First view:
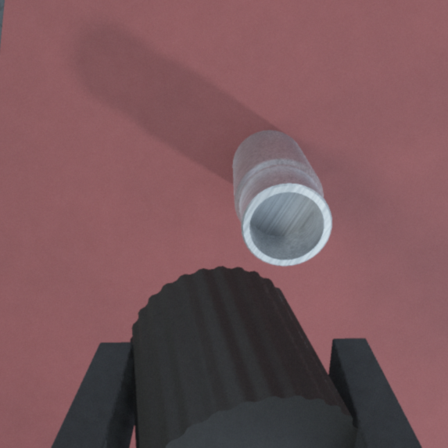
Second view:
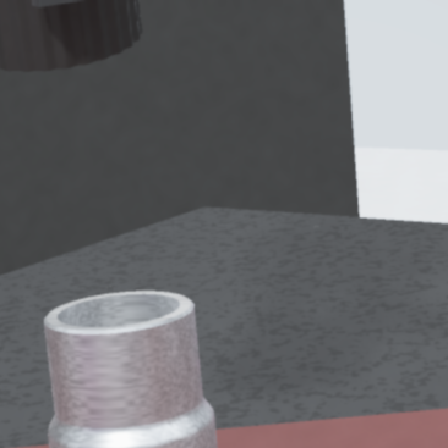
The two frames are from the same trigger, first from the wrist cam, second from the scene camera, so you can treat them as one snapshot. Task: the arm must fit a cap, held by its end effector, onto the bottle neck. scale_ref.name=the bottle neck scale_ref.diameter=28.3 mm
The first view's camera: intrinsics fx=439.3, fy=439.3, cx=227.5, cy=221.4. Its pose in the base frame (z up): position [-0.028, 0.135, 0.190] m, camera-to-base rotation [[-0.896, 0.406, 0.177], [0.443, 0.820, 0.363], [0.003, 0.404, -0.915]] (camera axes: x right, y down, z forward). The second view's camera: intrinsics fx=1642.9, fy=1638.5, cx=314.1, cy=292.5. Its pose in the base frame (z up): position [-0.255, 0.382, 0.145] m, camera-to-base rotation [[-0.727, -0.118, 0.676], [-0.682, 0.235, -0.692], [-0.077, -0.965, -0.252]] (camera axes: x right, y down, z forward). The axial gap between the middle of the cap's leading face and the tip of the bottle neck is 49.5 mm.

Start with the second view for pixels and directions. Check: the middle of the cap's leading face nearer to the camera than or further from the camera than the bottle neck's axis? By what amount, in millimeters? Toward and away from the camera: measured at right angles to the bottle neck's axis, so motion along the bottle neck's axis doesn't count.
20.6 mm further
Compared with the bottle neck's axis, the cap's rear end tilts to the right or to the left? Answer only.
Left
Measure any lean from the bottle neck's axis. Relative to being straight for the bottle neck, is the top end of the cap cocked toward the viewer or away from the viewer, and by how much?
Toward the viewer, 14°
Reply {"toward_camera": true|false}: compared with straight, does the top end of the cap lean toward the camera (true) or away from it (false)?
{"toward_camera": true}
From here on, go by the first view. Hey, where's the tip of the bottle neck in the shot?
(286, 227)
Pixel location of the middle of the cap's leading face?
(213, 334)
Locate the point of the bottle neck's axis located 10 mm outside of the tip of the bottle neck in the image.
(291, 241)
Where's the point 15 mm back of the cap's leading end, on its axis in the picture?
(229, 391)
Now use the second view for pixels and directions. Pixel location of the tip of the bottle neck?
(118, 310)
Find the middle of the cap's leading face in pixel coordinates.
(54, 39)
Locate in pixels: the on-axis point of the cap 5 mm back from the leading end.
(51, 15)
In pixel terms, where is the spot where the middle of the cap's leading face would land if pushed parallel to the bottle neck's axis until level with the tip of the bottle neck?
(83, 288)
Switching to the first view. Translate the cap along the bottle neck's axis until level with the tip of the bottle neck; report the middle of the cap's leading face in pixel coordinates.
(217, 232)
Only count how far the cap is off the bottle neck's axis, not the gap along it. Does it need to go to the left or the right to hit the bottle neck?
right
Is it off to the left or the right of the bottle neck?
left
